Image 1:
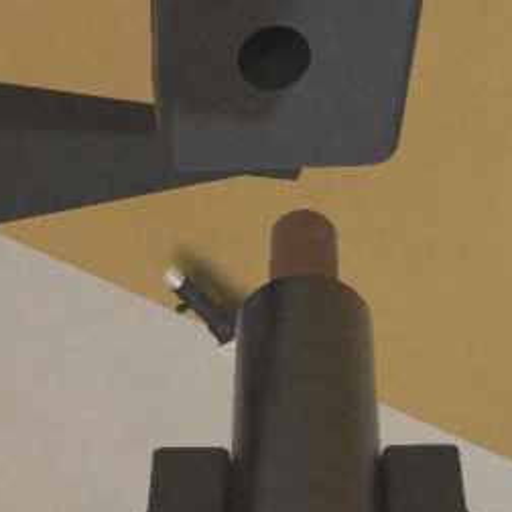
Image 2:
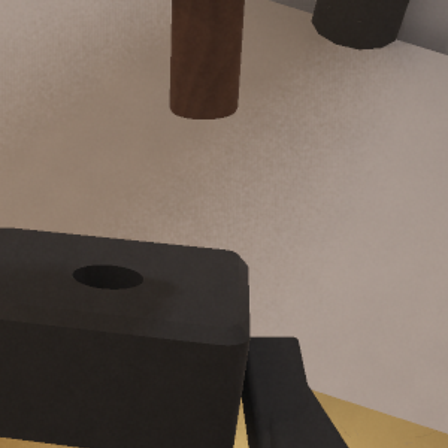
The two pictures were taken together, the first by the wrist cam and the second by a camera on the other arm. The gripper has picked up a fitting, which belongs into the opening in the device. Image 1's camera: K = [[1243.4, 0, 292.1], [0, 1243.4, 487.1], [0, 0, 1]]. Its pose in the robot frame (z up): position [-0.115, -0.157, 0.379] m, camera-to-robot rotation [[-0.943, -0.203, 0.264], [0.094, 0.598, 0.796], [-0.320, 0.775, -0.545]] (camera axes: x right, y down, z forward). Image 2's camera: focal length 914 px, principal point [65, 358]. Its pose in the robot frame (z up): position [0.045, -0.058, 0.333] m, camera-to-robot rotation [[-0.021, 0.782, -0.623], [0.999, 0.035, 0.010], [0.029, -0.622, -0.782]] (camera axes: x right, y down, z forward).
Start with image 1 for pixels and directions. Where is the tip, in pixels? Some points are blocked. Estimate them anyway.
[303, 235]

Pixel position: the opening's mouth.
[274, 58]

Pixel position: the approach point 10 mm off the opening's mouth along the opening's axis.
[283, 100]

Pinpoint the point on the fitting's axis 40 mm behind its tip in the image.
[305, 442]

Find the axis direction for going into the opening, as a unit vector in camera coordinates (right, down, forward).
[-0.14, -0.79, 0.59]

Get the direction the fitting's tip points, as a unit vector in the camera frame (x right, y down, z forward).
[0.00, -0.75, 0.66]

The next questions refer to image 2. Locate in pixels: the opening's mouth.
[108, 276]

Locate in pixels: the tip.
[203, 109]

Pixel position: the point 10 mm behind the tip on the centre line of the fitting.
[206, 35]

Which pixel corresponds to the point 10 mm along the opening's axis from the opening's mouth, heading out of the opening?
[112, 212]

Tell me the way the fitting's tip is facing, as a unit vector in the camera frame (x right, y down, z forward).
[0.04, 0.84, 0.53]

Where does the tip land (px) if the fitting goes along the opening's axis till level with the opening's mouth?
[183, 281]

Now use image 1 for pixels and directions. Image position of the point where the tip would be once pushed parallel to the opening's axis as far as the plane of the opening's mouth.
[280, 123]

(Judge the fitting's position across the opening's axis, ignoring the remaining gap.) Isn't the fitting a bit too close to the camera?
No

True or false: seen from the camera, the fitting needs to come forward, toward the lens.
True

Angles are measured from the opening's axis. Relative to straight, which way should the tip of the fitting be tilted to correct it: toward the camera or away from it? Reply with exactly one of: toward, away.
toward

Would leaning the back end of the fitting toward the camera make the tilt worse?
Yes

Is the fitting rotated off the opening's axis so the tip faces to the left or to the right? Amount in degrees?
Right, 7 deg

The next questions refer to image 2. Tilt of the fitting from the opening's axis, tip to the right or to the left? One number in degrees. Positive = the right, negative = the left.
+4

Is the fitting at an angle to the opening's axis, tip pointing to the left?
No
